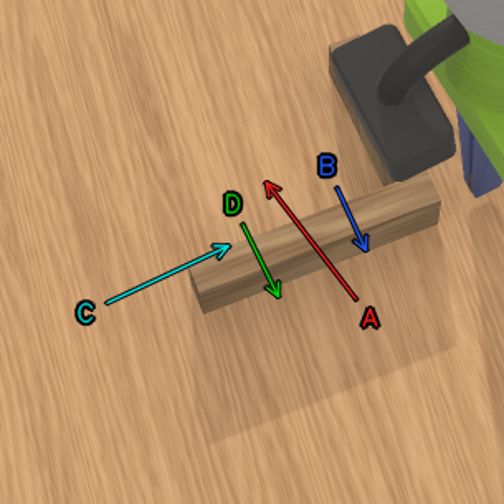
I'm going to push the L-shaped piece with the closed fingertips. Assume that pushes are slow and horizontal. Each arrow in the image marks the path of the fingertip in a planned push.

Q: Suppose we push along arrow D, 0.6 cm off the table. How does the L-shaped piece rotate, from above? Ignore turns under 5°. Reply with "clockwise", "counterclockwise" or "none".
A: counterclockwise
